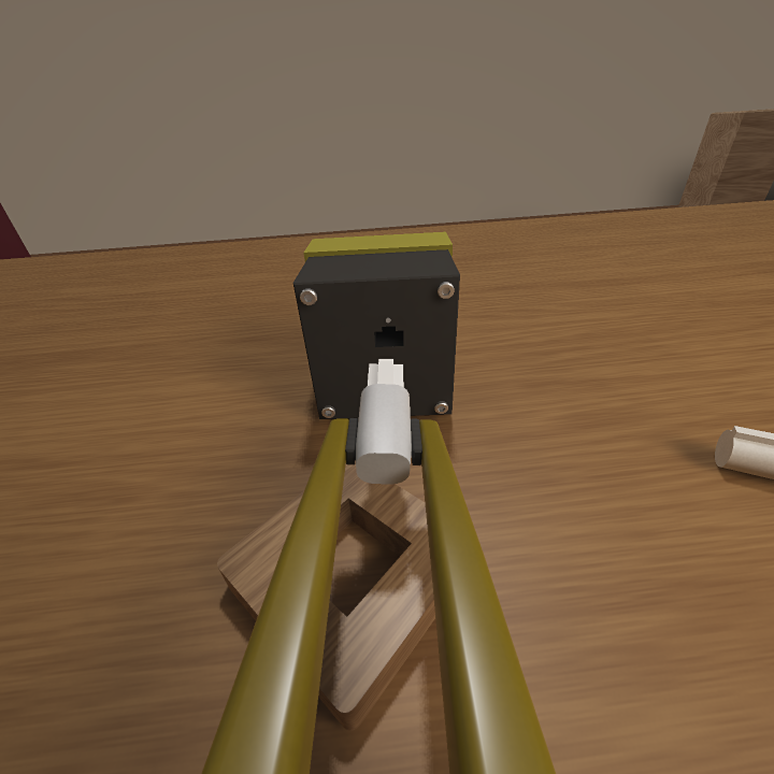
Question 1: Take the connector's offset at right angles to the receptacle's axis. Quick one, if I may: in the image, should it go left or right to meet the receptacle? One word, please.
right
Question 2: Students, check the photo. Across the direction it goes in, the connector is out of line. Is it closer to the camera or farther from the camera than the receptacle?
Closer
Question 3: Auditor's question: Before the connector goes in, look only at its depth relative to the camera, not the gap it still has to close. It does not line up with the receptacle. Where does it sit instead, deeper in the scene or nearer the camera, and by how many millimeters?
Nearer the camera, 2.8 mm
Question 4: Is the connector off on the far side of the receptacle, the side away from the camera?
No
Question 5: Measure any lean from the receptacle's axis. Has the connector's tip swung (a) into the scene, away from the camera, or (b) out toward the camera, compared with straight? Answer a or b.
b
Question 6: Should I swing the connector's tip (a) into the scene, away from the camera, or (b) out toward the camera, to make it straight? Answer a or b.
a
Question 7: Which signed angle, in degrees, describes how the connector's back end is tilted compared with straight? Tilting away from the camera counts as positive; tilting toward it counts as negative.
+5°
